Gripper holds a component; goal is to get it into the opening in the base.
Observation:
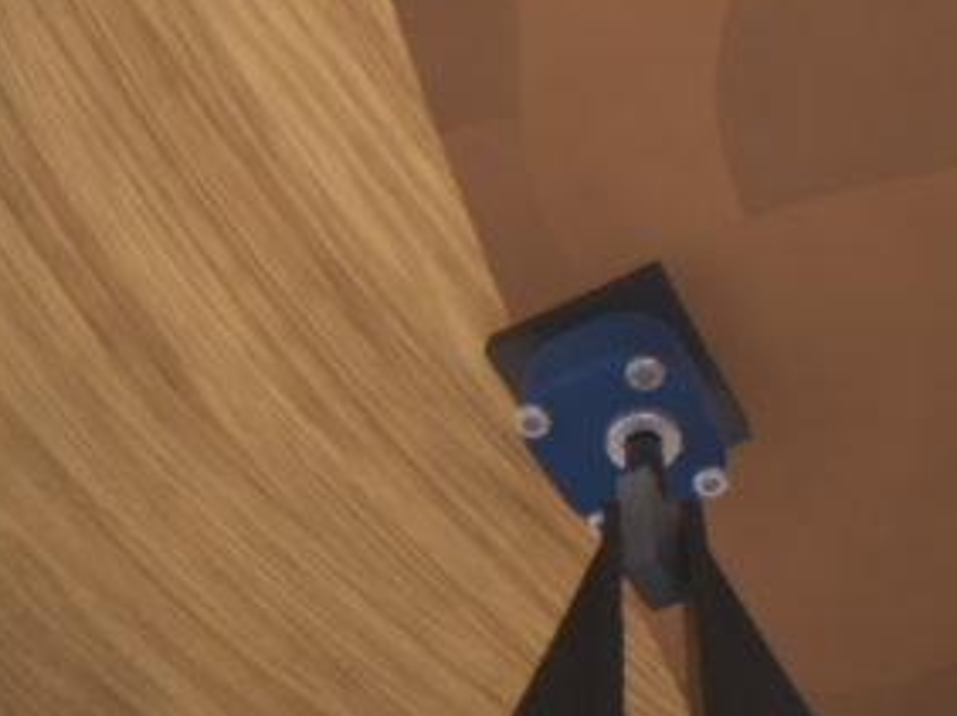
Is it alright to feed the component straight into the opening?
Yes. It's lined up and straight, so slide it straight in.
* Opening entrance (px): (643, 445)
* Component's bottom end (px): (644, 451)
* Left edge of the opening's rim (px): (623, 447)
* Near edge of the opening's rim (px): (642, 429)
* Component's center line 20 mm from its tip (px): (648, 520)
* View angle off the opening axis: 36°
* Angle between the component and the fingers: 9°
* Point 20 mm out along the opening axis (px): (648, 513)
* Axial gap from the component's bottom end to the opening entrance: 1.9 mm
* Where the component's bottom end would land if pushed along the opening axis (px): (643, 445)
